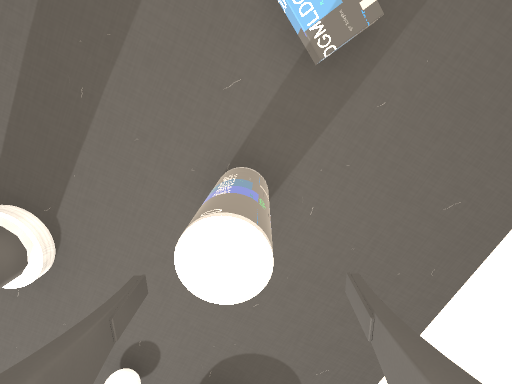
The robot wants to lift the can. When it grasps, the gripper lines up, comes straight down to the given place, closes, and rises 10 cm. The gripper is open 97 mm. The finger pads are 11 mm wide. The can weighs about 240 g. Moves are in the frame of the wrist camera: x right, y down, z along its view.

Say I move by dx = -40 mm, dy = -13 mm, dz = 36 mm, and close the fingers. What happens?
A finger hits the can on the way in.

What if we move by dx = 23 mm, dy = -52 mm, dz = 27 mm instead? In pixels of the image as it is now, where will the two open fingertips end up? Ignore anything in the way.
(203, 180) and (369, 176)

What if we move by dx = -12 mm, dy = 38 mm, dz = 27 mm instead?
(145, 331) and (310, 331)
